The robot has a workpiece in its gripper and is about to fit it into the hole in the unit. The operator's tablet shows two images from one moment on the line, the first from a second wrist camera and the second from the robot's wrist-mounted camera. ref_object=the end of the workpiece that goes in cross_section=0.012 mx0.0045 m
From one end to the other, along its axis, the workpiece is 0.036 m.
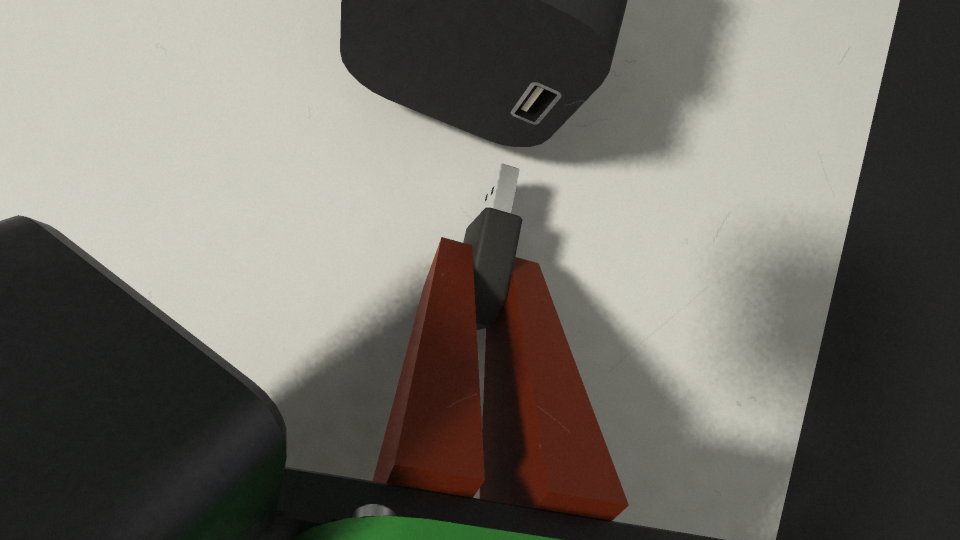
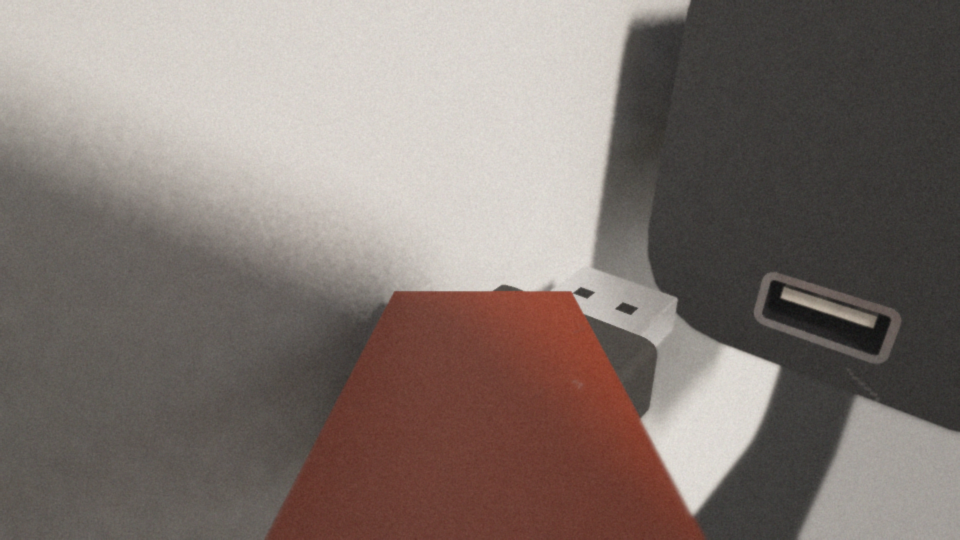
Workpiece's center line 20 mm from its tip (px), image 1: (486, 255)
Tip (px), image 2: (627, 296)
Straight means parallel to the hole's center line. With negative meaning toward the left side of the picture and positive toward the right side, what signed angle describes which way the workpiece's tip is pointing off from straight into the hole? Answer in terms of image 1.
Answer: -4°
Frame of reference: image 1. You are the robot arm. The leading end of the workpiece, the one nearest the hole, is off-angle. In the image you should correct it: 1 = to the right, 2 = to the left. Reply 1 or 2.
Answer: 1
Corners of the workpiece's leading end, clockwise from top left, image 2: (584, 264), (678, 296), (673, 331), (581, 296)
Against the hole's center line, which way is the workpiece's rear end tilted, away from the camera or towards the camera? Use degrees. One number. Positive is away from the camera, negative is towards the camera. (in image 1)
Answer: 1
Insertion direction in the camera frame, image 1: [0.27, -0.93, 0.25]
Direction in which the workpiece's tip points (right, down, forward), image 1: [0.20, -0.95, 0.22]
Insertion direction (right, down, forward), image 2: [0.61, -0.32, 0.72]
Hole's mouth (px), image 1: (534, 104)
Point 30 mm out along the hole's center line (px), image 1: (495, 238)
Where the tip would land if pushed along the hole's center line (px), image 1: (511, 145)
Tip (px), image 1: (503, 174)
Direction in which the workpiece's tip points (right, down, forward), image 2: [0.62, -0.39, 0.68]
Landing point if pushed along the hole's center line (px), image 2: (657, 274)
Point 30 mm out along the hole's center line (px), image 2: (723, 455)
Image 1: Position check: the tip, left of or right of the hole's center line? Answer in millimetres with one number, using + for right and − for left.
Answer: -2.3
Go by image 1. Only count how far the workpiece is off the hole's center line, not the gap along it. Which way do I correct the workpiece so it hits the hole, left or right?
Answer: right
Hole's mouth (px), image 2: (823, 316)
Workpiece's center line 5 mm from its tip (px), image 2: (606, 315)
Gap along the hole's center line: 8.0 mm
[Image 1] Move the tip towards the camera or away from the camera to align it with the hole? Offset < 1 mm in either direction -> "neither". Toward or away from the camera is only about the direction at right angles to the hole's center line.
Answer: Towards
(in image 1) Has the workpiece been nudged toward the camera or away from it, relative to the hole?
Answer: Away from it
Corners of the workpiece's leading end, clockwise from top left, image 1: (501, 162), (520, 168), (504, 185), (487, 180)
